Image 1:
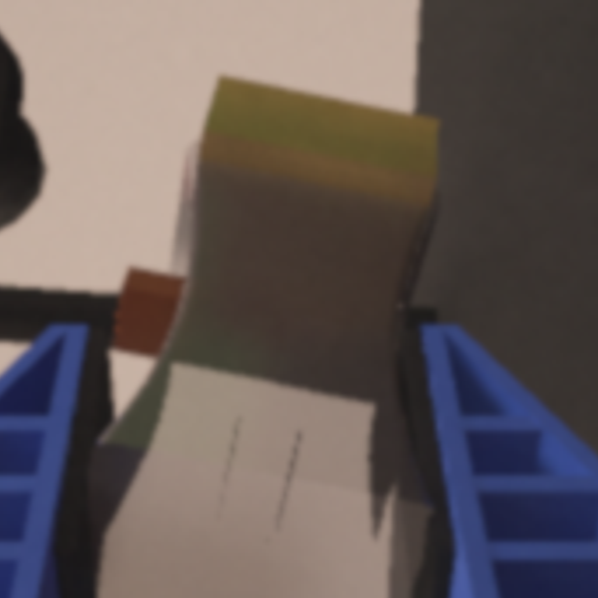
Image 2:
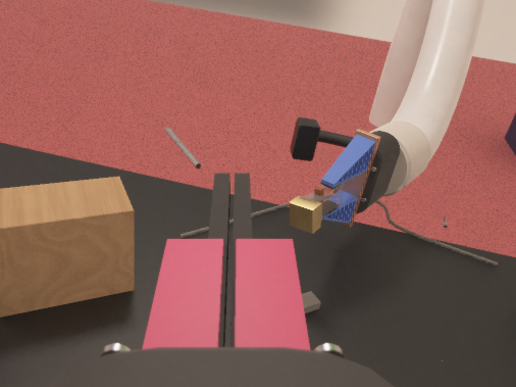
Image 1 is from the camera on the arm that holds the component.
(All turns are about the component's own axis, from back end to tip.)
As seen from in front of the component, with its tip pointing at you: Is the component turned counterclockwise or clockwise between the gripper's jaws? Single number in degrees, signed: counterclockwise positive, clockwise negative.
+9.4
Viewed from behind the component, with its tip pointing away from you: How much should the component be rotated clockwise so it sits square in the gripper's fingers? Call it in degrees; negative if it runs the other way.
-9.4
